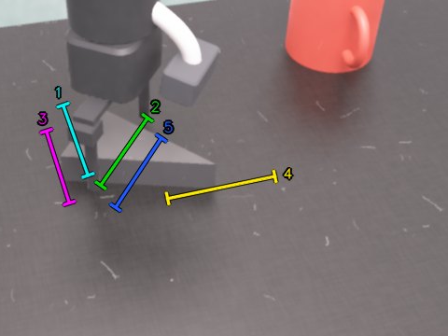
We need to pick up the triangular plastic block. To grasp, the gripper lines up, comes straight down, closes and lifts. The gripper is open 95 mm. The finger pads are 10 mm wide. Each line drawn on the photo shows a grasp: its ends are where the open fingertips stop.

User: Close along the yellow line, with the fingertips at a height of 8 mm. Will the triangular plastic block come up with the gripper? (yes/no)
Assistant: no
